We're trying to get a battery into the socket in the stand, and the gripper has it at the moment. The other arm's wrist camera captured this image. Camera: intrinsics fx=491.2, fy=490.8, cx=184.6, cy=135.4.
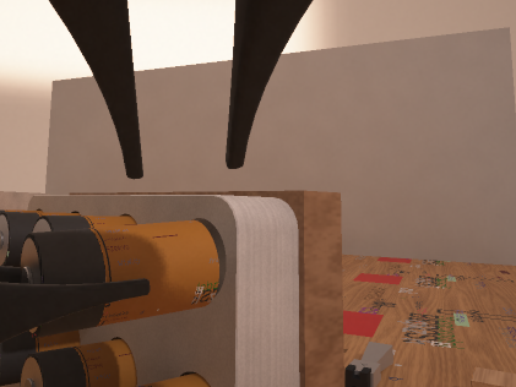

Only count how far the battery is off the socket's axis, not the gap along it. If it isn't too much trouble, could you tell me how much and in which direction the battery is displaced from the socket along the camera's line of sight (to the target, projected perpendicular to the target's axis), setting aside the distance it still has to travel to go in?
13.1 mm toward the camera
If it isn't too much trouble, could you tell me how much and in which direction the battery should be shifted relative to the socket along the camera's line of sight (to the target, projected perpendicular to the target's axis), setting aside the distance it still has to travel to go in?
13.1 mm away from the camera
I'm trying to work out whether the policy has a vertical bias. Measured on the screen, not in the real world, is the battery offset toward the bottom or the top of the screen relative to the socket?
Bottom
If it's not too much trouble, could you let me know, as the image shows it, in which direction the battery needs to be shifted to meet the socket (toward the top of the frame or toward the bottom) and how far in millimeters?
Toward the top of the frame, 1.0 mm
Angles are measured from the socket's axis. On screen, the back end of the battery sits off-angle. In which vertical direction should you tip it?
Up
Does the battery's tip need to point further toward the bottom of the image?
Yes
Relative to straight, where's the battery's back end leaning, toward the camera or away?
It's leaning away from the camera.
